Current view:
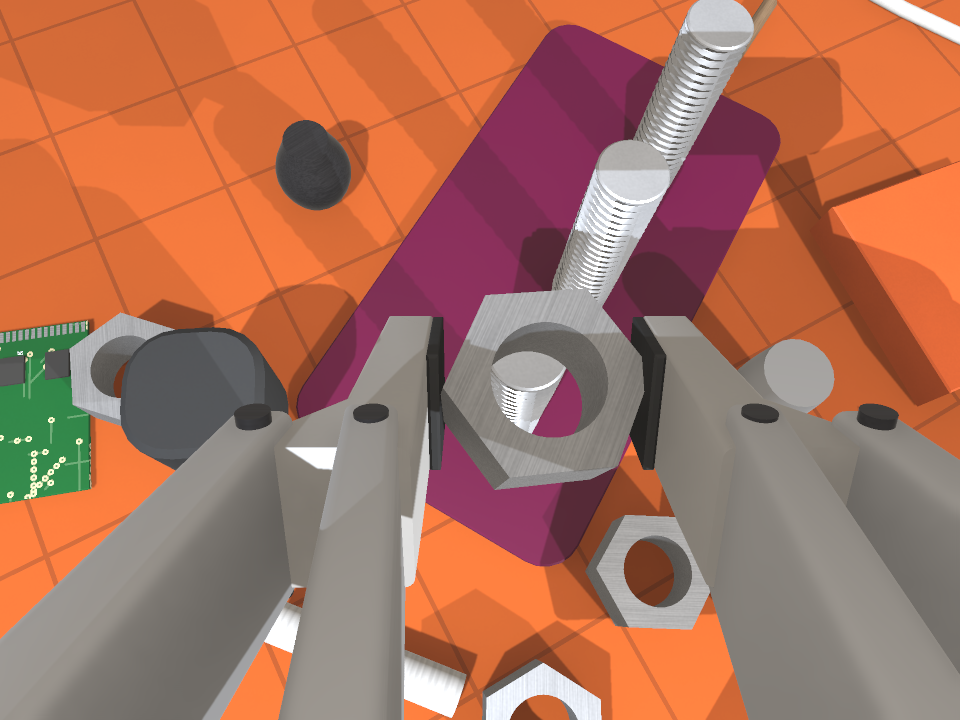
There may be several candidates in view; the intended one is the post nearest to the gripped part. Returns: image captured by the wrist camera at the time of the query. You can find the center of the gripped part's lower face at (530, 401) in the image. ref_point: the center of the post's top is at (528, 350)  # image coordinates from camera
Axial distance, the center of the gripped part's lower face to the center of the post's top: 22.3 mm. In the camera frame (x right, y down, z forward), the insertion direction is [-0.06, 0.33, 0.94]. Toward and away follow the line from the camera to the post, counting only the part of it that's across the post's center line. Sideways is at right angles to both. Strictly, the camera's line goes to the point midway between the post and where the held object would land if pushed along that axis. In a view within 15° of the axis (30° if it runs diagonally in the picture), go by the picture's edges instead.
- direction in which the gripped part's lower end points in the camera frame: [-0.13, 0.29, 0.95]
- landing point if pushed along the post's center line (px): (517, 429)

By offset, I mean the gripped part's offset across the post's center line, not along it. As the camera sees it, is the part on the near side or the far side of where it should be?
the near side

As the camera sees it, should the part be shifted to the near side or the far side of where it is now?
the far side

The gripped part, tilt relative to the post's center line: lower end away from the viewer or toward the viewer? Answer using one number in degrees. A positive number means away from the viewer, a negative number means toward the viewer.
0.2
